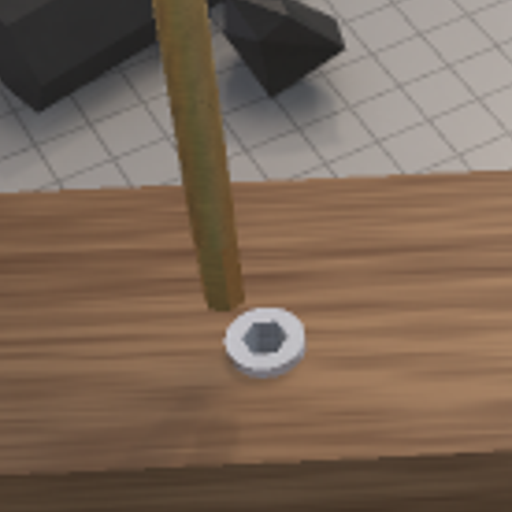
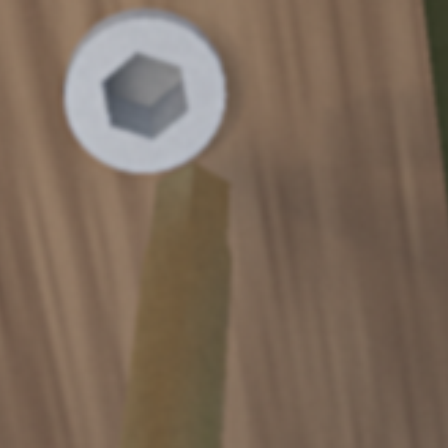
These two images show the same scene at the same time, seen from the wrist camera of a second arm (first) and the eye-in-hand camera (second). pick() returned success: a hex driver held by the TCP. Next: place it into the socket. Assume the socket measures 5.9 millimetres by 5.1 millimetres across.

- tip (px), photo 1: (224, 300)
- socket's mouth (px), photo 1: (264, 337)
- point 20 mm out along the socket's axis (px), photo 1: (240, 222)
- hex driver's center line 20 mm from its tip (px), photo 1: (203, 163)
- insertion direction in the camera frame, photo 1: [0.01, 0.52, 0.86]
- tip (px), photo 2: (193, 200)
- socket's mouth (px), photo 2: (145, 96)
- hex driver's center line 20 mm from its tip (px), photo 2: (181, 331)
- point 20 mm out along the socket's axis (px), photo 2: (157, 221)
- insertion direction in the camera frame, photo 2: [-0.02, -0.55, 0.83]
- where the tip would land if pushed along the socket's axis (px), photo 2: (185, 142)
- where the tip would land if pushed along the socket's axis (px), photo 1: (236, 351)

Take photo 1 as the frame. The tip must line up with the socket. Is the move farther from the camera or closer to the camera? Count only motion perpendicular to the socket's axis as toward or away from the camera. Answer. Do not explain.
farther

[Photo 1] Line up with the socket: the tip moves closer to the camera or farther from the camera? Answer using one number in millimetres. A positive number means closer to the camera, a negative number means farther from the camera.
-1.3

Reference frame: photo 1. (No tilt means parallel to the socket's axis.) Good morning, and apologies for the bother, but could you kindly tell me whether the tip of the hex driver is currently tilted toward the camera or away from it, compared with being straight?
Toward

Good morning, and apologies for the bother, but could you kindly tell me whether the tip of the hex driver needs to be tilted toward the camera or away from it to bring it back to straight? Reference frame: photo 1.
Away

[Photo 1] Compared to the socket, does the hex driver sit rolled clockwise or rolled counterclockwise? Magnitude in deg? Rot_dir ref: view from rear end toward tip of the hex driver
10.7 deg clockwise

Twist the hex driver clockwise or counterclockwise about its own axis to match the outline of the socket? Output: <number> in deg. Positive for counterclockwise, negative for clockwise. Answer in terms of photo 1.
10.7

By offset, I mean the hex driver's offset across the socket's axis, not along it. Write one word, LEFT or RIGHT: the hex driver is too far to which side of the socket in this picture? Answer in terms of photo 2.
RIGHT
